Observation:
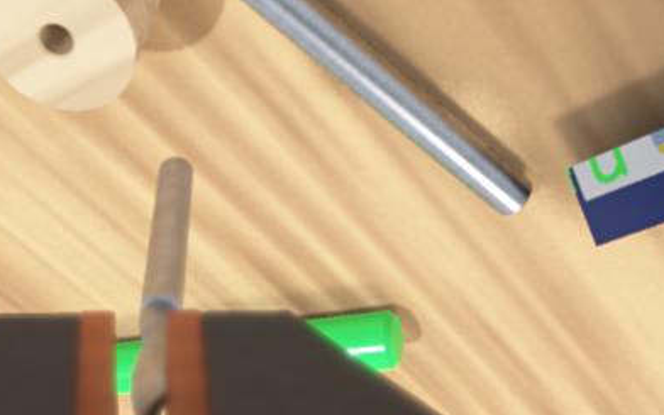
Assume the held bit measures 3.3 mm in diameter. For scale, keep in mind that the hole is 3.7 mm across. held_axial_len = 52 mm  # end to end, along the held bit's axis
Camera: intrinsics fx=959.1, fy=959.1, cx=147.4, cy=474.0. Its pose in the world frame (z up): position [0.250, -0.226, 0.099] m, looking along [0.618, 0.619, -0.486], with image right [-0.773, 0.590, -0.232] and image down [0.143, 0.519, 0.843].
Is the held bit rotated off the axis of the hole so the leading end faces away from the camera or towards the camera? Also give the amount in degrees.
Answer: away, 18°

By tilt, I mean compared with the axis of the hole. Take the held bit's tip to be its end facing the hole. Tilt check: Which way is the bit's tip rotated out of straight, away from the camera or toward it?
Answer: The tip is rotated 18° away from the camera.

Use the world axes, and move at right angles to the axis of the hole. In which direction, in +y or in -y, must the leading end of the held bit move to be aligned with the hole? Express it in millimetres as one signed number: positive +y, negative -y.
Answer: -10.2

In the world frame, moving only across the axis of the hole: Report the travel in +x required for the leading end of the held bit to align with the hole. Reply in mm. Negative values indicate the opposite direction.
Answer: 12.4

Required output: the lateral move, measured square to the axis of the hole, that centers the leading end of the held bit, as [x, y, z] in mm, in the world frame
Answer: [12.4, -10.2, 0.0]

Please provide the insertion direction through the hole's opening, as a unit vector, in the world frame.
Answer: [0.00, 0.00, -1.00]

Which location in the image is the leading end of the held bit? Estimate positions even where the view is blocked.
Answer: (176, 171)

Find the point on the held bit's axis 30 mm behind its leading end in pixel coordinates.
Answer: (155, 367)

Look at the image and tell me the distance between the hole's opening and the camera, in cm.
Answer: 10.9 cm

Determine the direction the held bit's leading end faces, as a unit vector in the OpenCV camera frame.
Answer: [0.07, -0.70, 0.71]

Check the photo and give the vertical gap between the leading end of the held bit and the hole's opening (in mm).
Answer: 15.0 mm

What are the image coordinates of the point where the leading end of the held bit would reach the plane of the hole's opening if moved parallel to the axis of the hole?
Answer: (208, 69)

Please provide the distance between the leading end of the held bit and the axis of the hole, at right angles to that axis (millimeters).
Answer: 16.1 mm
